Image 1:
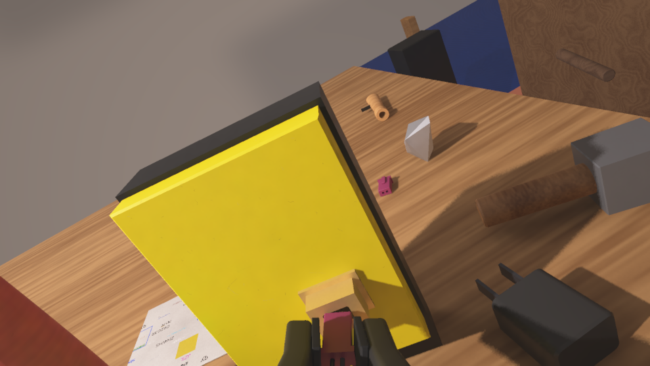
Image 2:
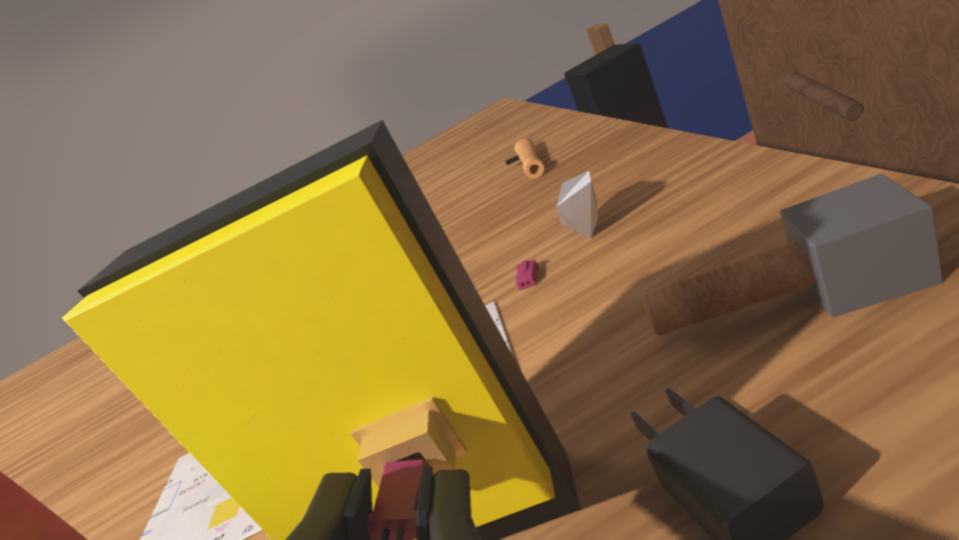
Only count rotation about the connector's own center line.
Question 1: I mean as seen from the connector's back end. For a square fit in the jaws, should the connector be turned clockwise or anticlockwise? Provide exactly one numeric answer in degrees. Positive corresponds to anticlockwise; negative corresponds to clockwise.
-8
